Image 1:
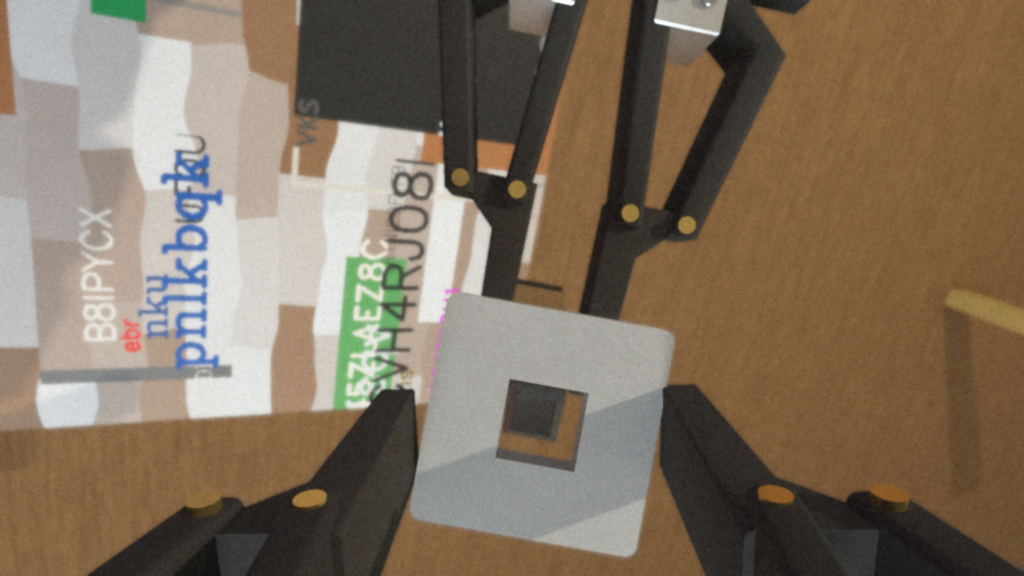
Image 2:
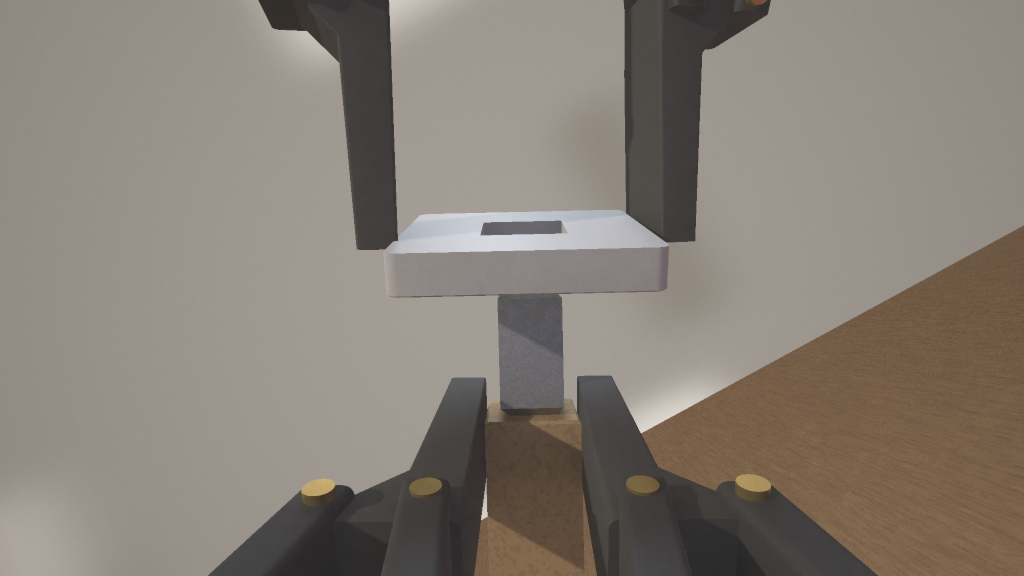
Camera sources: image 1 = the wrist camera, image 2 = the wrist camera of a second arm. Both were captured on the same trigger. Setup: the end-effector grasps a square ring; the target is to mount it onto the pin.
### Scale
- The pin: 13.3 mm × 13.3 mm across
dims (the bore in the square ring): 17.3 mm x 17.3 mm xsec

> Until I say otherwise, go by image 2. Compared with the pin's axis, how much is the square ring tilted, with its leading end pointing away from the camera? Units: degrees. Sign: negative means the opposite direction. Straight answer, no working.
11
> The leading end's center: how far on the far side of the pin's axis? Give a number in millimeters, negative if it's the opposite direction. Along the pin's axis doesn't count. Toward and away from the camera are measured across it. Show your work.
Image 2: leading end at (523, 264), pin at (528, 287)
Image 1: leading end at (540, 417), pin at (534, 415)
Let g be the gap along the axis, d the offset away from image 2's camera, and s the offset to the right in image 2
s ≈ -0.9 mm
In image 2 it looks 4.8 mm out along the axis: 1.0 g + 0.06 d = 4.8
In image 1 it looks 0.3 mm out along the axis: 0.4 g + 0.89 d - 0.19 s = 0.3
Solving: g = 4.9 mm, d = -2.1 mm
Final answer: -2.1
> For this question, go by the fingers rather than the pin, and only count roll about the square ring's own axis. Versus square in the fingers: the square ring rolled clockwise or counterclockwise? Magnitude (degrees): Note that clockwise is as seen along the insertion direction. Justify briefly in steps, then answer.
Across its leading end, its midline runs from (407, 267) to (640, 261)
Square in the fingers, that would run from (405, 272) to (633, 257)
So it's rolled about 12° clockwise
Final answer: 12 degrees clockwise
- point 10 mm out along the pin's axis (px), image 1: (534, 434)
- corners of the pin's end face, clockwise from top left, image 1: (518, 393), (557, 401), (549, 437), (511, 430)
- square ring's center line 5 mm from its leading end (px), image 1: (541, 422)
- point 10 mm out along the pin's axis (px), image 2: (527, 240)
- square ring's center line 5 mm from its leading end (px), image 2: (523, 241)
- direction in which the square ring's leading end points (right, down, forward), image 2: [0.02, 0.97, 0.25]
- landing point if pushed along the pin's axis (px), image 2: (524, 287)
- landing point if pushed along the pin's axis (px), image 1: (539, 408)
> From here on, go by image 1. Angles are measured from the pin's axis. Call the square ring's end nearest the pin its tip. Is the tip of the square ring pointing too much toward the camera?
No
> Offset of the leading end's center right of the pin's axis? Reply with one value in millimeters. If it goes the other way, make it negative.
1.4
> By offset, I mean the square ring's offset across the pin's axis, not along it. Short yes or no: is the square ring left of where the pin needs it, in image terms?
No
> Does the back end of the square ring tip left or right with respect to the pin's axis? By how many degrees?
2 degrees right
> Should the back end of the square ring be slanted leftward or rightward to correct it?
It should be slanted leftward.
